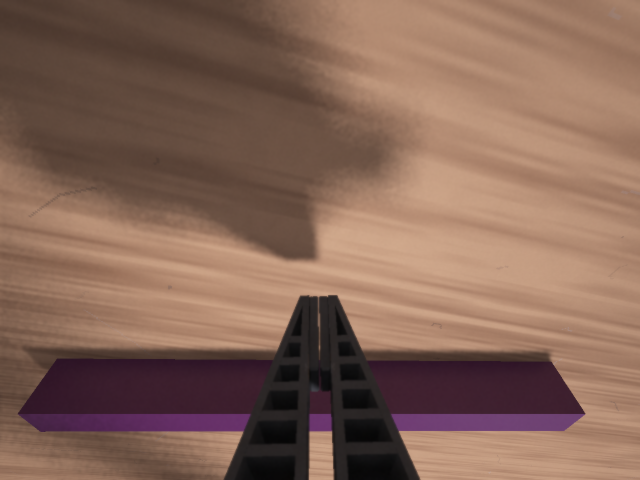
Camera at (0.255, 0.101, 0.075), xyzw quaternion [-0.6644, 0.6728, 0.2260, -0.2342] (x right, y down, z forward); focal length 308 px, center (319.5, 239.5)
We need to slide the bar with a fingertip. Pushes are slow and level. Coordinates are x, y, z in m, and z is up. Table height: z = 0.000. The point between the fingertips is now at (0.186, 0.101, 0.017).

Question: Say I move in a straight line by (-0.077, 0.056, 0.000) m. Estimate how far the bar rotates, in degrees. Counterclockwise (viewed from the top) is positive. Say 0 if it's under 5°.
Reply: 13

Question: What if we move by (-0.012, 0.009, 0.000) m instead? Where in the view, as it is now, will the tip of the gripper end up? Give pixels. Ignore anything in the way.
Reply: (290, 333)

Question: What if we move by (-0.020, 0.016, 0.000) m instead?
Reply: (271, 348)

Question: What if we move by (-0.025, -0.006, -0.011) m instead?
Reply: (335, 328)

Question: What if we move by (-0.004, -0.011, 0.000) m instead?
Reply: (356, 316)

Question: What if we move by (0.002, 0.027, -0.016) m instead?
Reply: (234, 264)

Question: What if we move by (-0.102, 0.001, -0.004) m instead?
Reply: (319, 435)

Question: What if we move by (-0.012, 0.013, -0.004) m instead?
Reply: (278, 322)
